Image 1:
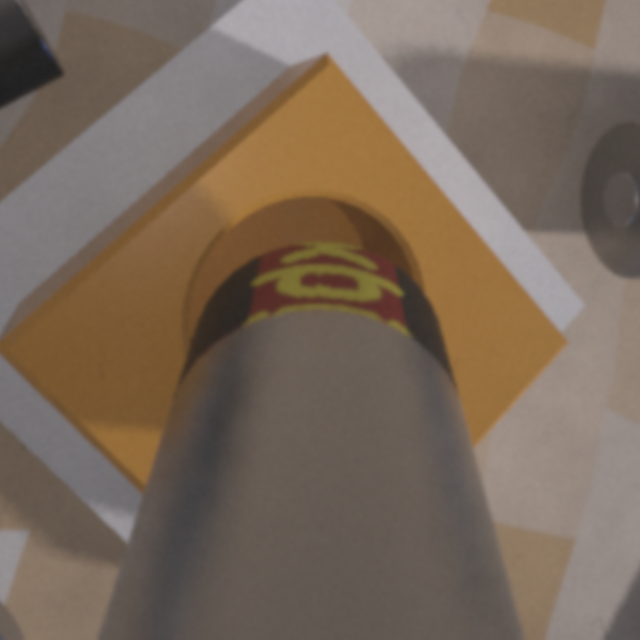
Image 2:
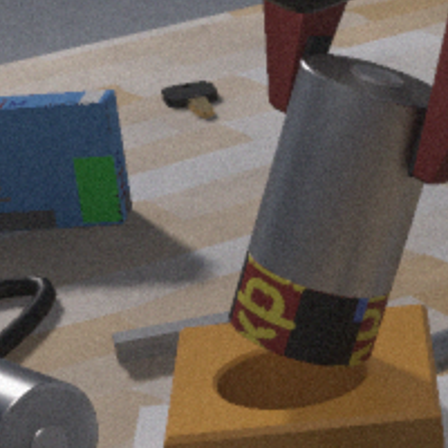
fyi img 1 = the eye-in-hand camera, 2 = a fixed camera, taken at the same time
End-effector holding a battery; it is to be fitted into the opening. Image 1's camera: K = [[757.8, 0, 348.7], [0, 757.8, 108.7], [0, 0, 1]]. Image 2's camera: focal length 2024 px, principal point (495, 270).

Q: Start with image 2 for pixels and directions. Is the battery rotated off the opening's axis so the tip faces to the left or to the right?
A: left
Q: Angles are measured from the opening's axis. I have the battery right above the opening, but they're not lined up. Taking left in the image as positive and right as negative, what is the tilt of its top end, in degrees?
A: -22°
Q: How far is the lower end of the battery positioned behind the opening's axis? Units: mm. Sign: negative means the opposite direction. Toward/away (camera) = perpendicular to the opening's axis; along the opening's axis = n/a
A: 2
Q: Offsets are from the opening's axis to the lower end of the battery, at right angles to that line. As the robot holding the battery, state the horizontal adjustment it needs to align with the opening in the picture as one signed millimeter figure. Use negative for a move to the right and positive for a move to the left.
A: +3 mm
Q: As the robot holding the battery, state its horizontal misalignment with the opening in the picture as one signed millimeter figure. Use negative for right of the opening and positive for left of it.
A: -3 mm
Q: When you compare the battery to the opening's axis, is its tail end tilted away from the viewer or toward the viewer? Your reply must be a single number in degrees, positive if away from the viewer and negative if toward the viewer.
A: 1
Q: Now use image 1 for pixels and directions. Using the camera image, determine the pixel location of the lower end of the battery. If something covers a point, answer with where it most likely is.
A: (318, 356)
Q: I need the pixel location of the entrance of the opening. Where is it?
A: (309, 315)
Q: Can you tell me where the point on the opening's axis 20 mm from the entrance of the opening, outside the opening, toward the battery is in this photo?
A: (349, 356)
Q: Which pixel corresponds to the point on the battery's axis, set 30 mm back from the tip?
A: (315, 541)
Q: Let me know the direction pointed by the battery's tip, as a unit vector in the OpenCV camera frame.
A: [-0.03, -0.26, 0.97]
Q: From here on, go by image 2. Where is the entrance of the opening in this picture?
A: (291, 374)
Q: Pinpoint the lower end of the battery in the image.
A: (300, 335)
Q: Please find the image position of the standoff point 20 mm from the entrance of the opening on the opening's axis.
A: (281, 292)
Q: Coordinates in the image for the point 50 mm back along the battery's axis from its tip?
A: (361, 126)
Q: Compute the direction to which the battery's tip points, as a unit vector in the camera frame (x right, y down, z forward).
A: [-0.30, 0.91, 0.29]
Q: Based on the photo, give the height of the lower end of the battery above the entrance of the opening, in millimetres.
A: 8 mm
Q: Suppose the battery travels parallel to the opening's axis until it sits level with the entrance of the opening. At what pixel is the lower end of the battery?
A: (304, 369)
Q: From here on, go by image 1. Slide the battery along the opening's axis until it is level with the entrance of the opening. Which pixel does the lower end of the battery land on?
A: (304, 339)
